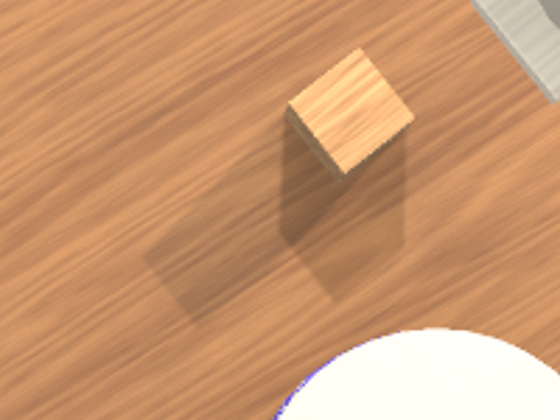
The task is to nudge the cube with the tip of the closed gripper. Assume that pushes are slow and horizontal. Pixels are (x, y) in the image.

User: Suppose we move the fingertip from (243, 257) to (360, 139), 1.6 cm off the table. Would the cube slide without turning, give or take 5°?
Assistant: No.
